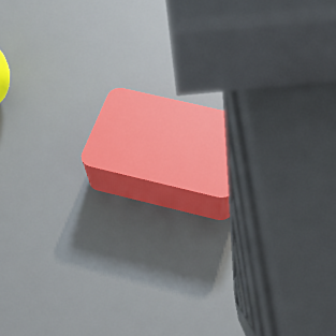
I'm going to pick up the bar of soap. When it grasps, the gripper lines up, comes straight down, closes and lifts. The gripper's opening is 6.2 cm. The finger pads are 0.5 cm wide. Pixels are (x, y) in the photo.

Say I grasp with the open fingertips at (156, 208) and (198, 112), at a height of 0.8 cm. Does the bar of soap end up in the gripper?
Yes.
